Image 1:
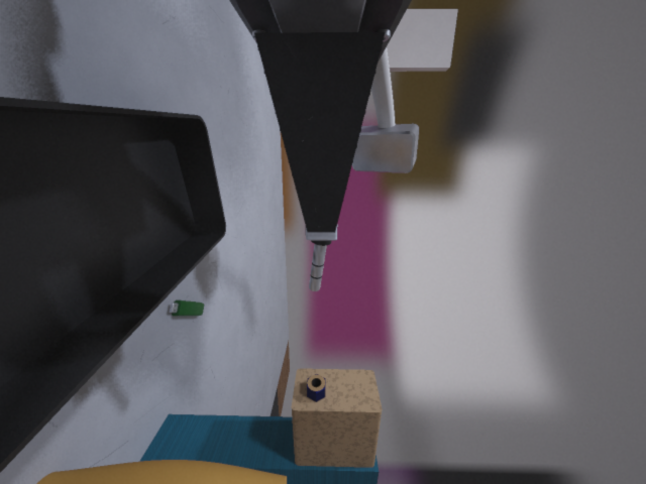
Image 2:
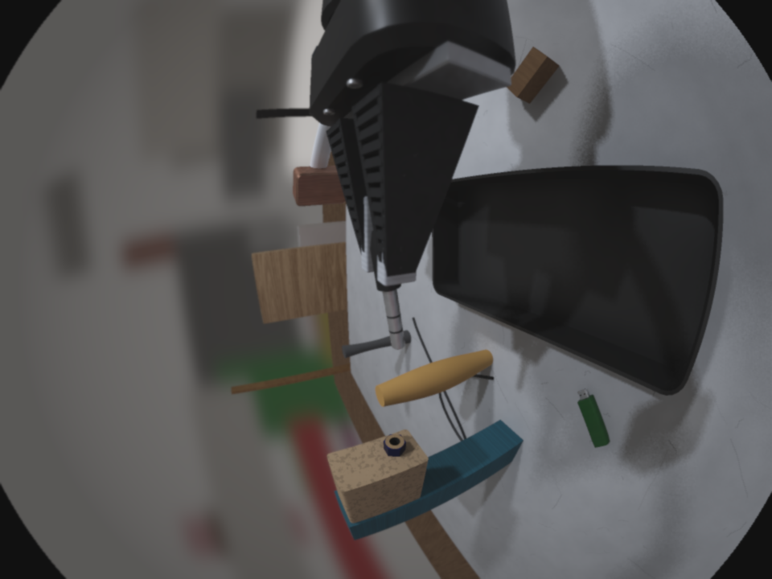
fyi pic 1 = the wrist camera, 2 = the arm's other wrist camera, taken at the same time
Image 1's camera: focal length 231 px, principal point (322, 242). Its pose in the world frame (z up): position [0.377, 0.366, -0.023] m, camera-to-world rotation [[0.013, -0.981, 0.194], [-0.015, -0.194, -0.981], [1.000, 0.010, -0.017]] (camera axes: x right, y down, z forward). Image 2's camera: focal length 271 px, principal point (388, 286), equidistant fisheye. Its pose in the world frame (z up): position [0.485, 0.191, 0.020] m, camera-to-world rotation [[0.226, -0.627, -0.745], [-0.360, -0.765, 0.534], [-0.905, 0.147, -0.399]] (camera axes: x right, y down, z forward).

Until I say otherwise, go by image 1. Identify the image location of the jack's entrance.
(316, 382)
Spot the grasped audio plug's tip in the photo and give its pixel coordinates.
(314, 289)
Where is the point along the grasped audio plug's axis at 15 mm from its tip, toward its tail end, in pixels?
(317, 266)
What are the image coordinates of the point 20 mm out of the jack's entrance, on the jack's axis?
(316, 360)
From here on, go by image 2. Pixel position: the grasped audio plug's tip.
(398, 347)
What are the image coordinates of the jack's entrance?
(394, 441)
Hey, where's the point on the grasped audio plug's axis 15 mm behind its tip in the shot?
(394, 318)
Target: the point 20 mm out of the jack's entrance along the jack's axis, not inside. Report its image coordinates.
(395, 421)
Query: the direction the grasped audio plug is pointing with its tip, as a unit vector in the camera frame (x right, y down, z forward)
[0.15, 0.93, 0.33]
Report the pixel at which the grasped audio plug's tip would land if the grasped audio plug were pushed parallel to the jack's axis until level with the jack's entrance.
(395, 441)
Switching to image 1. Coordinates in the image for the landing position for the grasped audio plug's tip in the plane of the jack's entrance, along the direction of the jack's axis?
(315, 382)
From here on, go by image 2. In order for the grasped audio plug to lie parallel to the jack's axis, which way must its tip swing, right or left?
Left
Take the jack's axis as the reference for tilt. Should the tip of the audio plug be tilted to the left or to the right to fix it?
The tip should be tilted to the left.
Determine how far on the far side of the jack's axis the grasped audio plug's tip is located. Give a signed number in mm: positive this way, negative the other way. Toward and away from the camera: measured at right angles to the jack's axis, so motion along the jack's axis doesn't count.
0.3
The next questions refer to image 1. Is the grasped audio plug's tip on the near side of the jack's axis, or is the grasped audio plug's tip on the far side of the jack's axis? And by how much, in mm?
0.0 mm
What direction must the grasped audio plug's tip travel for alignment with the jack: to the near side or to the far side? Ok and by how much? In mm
0.0 mm
